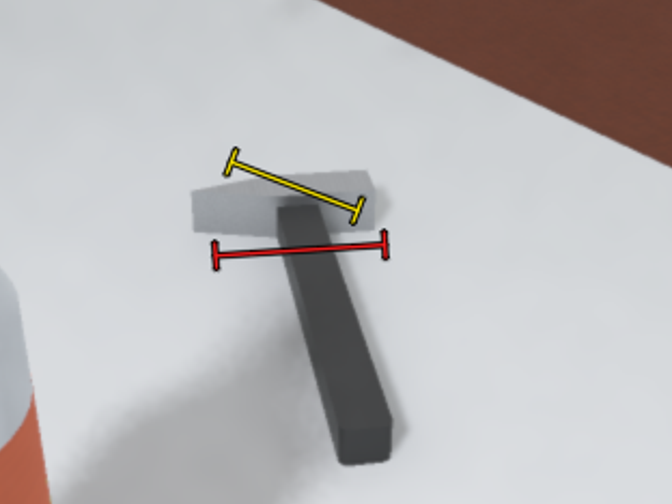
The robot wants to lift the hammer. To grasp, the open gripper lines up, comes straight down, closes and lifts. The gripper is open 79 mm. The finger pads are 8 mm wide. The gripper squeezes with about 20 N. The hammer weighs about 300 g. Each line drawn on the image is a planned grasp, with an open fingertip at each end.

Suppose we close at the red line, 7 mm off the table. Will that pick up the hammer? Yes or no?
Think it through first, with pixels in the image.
Open fingertips: (215, 255) and (384, 244)
Way in: clear.
The fingers overlap it by 10 mm from their tips.
Width at the pads: 19 mm
Once gripped, the pads press on it head-on.
Weight: about 300 g
Center of mass: (303, 216), 26 mm horizontally from the middle of where it's gripped
The pads can hold that.
Answer: Yes
